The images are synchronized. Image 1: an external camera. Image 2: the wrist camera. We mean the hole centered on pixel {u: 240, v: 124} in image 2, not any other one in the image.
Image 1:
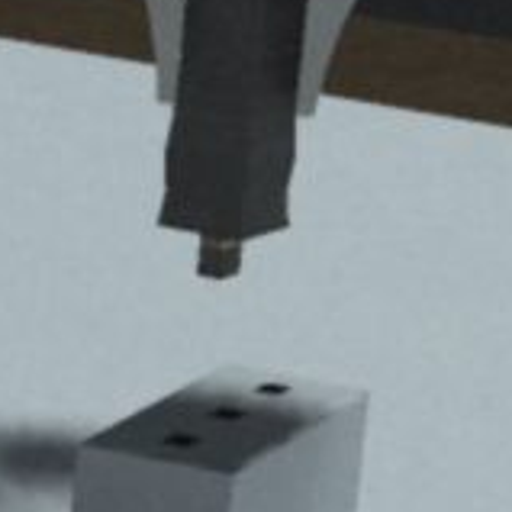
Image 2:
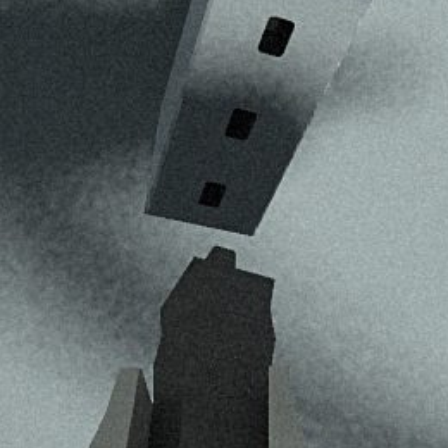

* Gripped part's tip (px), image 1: [218, 274]
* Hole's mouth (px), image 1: [228, 413]
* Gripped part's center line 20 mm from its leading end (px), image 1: [232, 130]
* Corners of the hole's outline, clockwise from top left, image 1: [205, 416], [222, 406], [250, 411], [233, 421]
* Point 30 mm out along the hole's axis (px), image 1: [250, 203]
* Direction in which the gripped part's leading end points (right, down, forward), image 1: [-0.07, 0.97, 0.24]
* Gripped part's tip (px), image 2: [218, 259]
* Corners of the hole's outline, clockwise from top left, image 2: [234, 107], [258, 113], [246, 141], [223, 135]
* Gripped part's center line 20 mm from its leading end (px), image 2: [211, 374]
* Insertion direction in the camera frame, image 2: [-0.01, -0.74, 0.67]
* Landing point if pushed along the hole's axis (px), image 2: [223, 163]
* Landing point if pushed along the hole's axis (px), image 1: [202, 427]
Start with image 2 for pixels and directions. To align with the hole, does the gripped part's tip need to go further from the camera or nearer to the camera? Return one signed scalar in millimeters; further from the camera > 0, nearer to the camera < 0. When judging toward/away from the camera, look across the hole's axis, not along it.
-9.3
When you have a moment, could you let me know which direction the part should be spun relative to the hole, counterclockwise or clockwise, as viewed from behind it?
Counterclockwise
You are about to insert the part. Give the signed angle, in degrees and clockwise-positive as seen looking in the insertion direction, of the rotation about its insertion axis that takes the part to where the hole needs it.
-7°
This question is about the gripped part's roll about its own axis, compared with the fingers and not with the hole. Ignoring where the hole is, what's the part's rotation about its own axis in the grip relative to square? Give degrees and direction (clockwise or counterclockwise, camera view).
26° clockwise
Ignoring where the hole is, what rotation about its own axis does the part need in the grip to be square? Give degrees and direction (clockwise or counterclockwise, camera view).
26° counterclockwise
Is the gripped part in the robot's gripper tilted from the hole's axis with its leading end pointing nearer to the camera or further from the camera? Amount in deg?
0°
